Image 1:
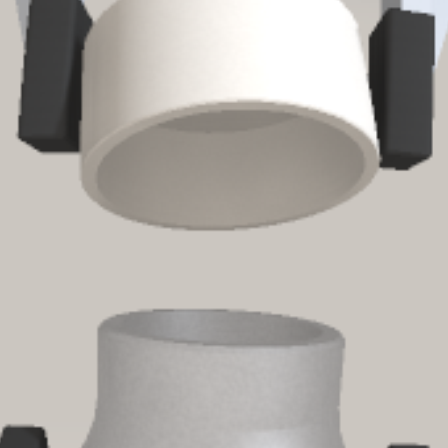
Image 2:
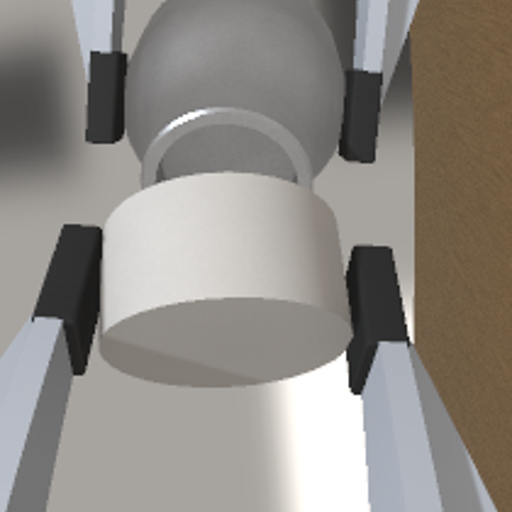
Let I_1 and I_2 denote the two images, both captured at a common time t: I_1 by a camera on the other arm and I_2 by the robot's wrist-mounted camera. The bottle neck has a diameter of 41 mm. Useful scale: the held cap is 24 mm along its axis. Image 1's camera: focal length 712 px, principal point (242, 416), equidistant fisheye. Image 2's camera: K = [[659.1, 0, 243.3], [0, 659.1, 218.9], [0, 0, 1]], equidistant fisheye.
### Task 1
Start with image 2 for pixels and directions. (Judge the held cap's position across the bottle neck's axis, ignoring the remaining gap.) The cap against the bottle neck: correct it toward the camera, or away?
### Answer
away

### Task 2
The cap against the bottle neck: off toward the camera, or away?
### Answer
toward the camera

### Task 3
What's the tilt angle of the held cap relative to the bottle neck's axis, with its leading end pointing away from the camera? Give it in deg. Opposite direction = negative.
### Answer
-22.5

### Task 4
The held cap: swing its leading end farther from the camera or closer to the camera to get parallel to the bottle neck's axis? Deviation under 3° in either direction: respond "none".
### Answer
Farther

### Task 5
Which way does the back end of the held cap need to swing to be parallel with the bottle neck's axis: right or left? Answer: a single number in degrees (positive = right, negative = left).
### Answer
-6.8
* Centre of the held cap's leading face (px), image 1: (231, 177)
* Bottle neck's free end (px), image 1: (222, 324)
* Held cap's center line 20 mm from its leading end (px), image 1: (223, 74)
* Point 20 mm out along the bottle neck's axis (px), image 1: (228, 205)
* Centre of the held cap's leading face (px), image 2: (220, 239)
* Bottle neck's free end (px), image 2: (226, 187)
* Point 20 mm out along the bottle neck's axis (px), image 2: (221, 239)
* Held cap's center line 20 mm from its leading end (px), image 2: (225, 331)
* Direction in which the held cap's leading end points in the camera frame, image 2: [-0.06, -0.85, 0.52]
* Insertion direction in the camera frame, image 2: [0.03, -0.58, 0.81]
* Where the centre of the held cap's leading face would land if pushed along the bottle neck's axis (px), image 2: (226, 175)
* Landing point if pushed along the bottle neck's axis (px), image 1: (222, 328)
